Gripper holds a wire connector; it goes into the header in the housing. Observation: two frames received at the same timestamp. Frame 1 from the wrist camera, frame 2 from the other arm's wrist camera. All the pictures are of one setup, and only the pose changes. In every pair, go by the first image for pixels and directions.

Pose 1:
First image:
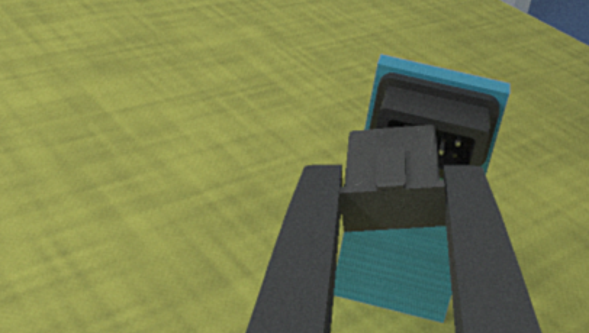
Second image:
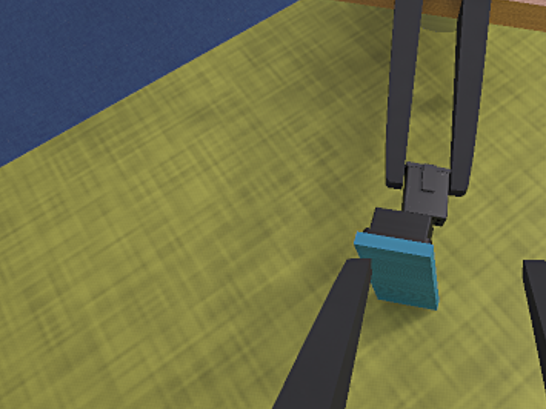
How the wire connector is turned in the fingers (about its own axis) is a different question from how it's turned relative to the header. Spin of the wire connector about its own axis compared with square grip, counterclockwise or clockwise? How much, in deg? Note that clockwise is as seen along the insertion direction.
5° counterclockwise
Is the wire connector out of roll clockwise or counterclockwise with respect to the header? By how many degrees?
15° counterclockwise
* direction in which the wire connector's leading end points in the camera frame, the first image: [0.04, -0.45, 0.89]

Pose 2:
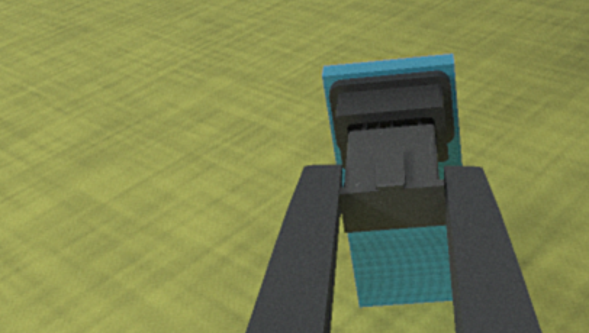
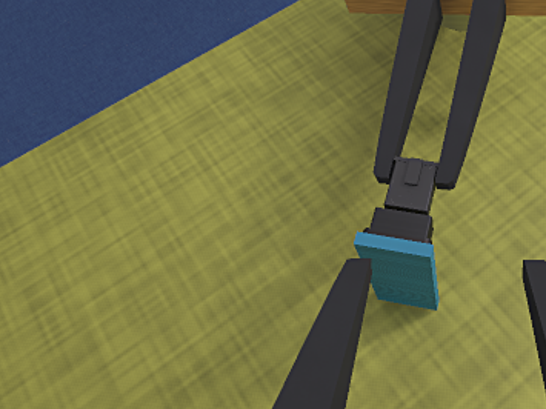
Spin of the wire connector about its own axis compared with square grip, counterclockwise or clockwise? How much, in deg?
6° counterclockwise
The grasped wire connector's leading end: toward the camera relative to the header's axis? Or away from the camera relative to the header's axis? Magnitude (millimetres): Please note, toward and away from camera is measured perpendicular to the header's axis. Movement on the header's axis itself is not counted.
0.3 mm toward
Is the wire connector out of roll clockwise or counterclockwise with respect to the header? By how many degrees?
0°
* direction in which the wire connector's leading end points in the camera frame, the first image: [0.04, -0.45, 0.89]

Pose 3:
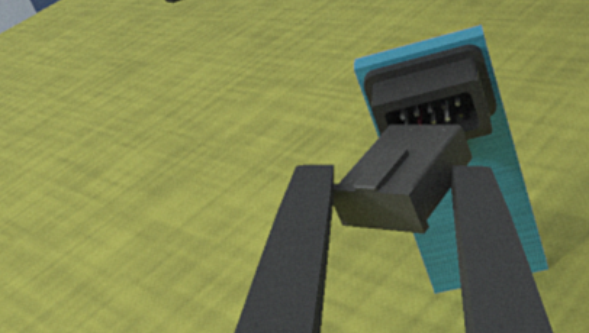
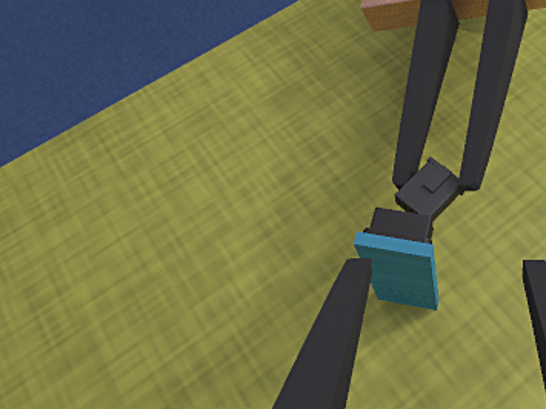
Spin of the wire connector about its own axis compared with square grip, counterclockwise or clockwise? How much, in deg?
22° counterclockwise
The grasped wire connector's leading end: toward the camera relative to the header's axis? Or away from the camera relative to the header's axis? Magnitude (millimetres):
2.2 mm away
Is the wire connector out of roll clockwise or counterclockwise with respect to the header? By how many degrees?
3° counterclockwise
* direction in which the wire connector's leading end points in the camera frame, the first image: [0.52, -0.52, 0.68]

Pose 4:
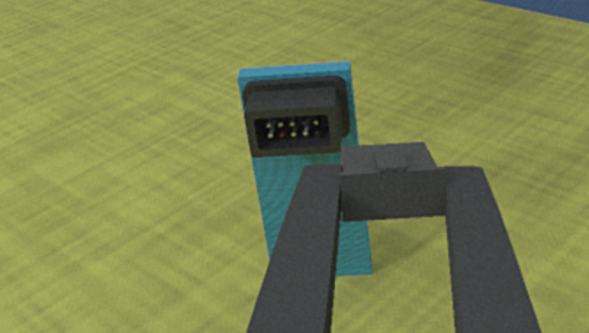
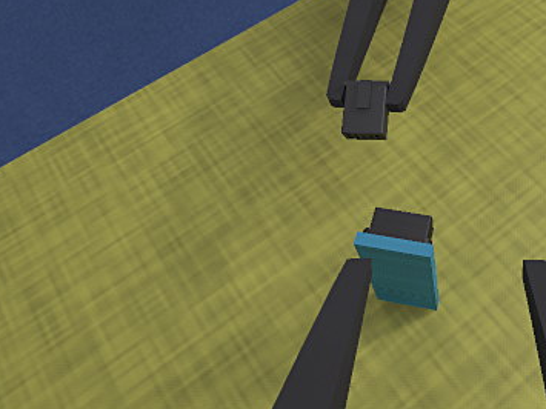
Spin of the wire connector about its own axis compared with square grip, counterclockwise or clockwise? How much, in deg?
3° counterclockwise
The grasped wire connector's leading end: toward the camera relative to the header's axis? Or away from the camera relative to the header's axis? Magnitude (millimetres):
13.6 mm toward
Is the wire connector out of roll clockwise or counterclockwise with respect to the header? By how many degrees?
3° clockwise
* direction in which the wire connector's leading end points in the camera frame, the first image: [-0.05, -0.16, 0.99]

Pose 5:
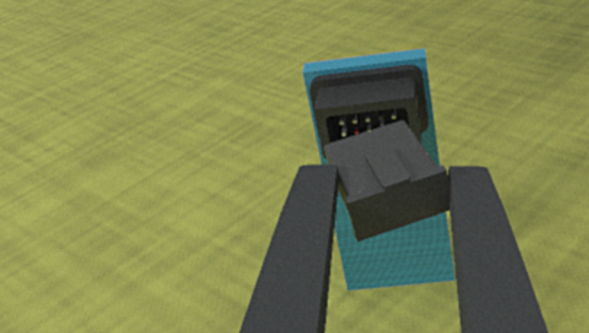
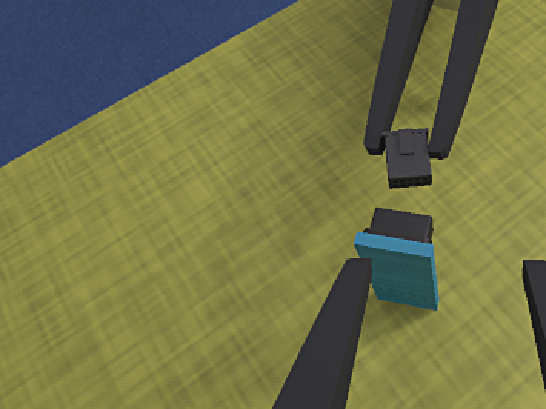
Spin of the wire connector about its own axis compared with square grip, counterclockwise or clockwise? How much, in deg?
11° counterclockwise
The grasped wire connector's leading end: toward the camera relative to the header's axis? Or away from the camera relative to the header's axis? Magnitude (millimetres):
4.0 mm toward
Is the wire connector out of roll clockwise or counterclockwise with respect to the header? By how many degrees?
3° counterclockwise
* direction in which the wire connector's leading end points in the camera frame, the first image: [-0.26, -0.38, 0.88]
